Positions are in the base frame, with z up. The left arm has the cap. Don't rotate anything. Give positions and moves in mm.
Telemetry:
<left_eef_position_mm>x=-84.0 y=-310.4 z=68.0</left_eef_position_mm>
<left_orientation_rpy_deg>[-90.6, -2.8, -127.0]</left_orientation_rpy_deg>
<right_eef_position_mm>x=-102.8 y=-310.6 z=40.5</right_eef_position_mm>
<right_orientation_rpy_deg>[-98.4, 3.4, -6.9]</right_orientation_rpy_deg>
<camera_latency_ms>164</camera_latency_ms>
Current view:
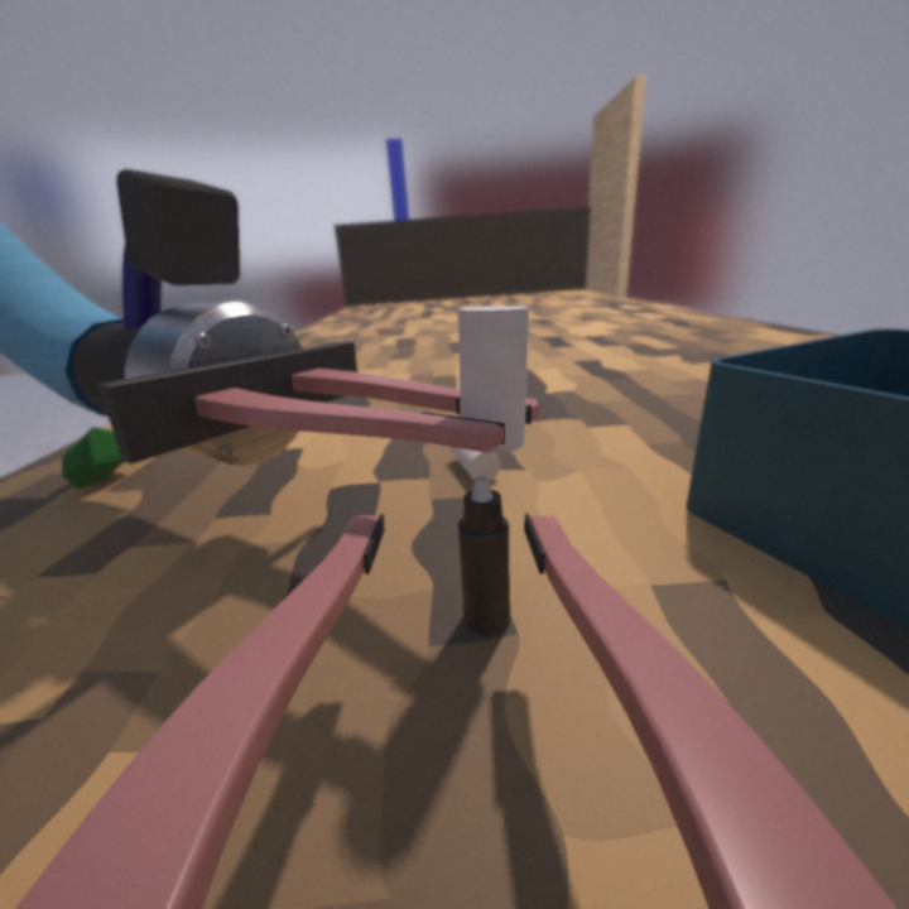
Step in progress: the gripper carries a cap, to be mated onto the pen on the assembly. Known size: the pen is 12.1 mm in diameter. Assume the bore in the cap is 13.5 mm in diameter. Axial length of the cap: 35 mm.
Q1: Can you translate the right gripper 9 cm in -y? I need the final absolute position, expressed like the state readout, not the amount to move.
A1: x=-102.8 y=-400.6 z=40.5
